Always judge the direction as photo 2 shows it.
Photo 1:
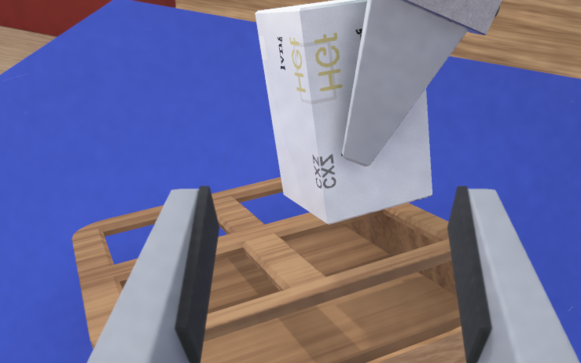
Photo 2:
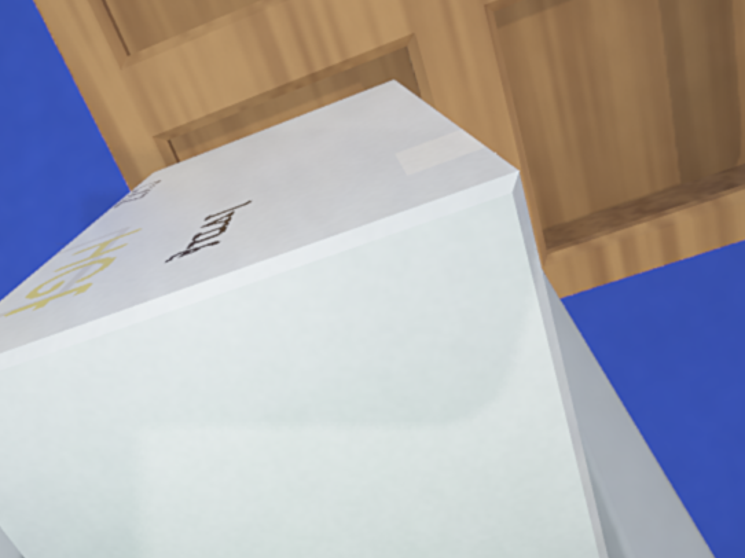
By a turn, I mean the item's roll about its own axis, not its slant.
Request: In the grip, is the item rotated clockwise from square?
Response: No
